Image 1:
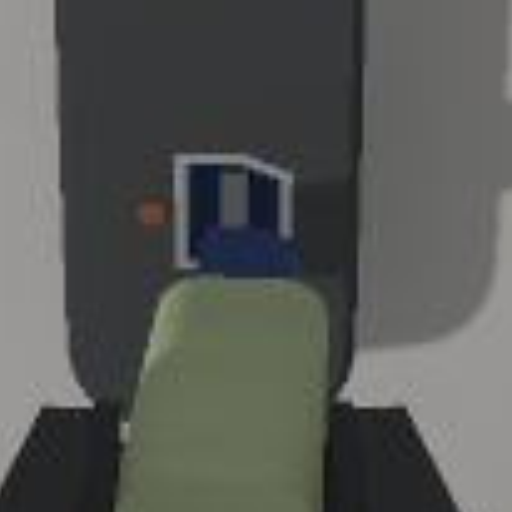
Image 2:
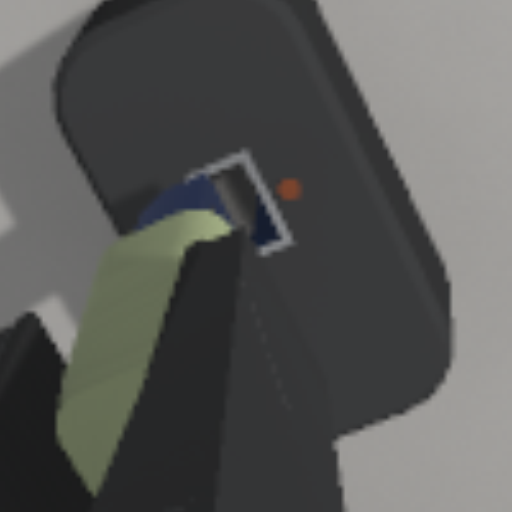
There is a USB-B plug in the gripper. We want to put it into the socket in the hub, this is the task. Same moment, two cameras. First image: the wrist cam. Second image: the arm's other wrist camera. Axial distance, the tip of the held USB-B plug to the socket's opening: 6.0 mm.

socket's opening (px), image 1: (233, 213)
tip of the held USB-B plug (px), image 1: (251, 272)
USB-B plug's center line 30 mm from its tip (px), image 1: (224, 474)
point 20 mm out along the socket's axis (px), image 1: (228, 321)
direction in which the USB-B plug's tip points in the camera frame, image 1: [0.07, -0.27, 0.96]
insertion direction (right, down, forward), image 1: [0.02, -0.26, 0.96]
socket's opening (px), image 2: (224, 216)
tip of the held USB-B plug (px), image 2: (190, 224)
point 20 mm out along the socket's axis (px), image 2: (201, 311)
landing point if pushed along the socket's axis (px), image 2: (197, 199)
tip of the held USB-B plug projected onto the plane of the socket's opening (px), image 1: (251, 241)

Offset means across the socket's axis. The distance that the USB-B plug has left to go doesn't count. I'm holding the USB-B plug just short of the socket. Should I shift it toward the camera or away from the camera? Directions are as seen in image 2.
I should shift it away from the camera.

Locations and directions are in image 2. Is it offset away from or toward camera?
Toward

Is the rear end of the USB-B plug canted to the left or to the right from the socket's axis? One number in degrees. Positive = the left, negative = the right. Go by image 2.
-2

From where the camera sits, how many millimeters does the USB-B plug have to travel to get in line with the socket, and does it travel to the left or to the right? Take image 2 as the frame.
2.8 mm, to the right
